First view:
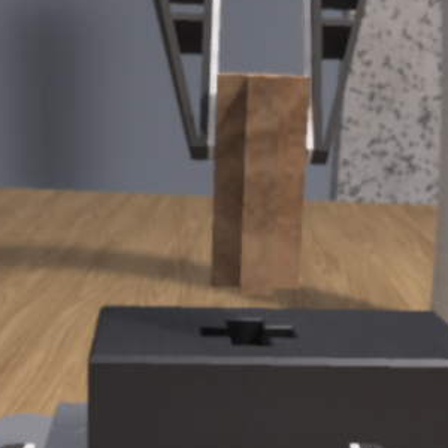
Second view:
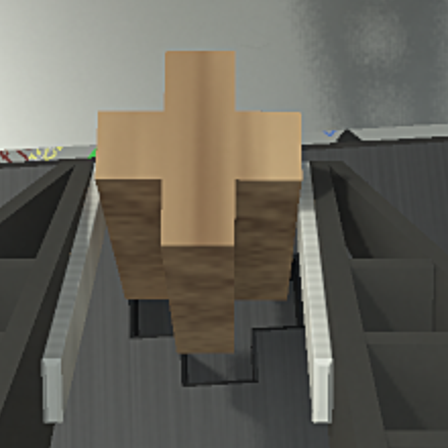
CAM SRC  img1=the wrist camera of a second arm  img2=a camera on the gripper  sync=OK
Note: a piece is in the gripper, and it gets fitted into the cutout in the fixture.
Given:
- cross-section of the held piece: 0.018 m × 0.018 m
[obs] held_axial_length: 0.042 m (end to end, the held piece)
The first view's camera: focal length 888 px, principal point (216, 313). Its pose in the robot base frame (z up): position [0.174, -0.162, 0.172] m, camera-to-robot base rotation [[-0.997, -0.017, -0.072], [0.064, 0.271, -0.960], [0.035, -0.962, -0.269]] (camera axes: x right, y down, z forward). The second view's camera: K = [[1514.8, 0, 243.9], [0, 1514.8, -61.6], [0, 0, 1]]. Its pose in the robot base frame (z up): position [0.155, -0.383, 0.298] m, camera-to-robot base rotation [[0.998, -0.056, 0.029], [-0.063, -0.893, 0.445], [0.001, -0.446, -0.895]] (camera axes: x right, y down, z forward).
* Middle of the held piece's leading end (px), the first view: (253, 283)
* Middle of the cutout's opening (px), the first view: (247, 331)
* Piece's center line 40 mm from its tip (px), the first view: (262, 85)
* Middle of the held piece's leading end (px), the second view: (206, 271)
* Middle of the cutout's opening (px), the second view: (215, 295)
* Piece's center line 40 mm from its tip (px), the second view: (199, 152)
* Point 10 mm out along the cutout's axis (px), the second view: (214, 274)
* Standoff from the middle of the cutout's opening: 10 mm
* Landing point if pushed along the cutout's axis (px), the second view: (208, 293)
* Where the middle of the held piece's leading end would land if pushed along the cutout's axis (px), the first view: (251, 331)
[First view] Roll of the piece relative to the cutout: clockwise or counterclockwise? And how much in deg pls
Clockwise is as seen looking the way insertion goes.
Clockwise, 4 deg
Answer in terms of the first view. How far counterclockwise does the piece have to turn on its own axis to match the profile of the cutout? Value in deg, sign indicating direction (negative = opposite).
+4
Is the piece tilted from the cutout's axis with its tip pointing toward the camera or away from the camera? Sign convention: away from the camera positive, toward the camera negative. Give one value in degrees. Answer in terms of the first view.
+1
